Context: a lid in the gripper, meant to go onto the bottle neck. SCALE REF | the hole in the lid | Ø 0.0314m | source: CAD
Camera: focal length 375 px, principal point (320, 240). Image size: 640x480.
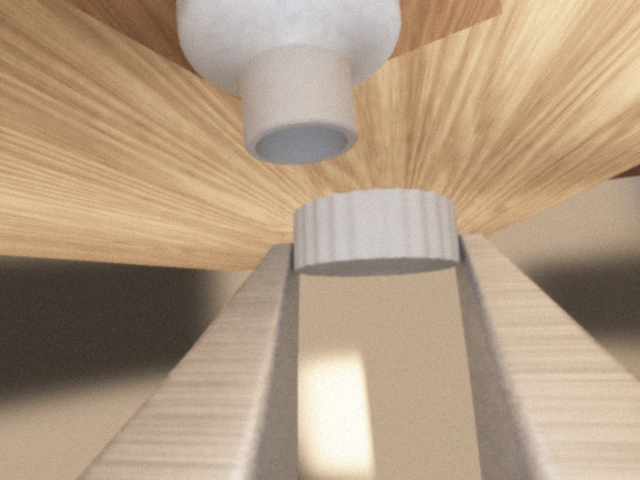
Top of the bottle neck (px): (301, 146)
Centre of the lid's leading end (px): (371, 213)
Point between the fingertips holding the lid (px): (373, 246)
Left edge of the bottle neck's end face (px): (248, 153)
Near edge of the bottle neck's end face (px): (294, 123)
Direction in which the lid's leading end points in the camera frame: [-0.03, -0.98, 0.19]
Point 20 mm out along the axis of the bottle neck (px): (308, 220)
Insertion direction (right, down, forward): [-0.10, -0.99, 0.13]
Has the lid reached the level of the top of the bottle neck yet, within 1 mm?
No
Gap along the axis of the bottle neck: 21.3 mm
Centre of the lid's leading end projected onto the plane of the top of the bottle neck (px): (361, 128)
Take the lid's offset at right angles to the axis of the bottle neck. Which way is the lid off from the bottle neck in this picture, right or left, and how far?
Right, 15.6 mm
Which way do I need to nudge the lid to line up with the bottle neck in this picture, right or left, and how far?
Left, 15.6 mm
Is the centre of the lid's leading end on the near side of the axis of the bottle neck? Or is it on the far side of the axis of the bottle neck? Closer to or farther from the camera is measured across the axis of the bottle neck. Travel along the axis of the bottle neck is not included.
Near side
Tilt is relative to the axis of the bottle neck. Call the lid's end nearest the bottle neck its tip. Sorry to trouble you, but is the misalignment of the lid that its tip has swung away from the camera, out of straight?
Yes
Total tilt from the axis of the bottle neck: 5°
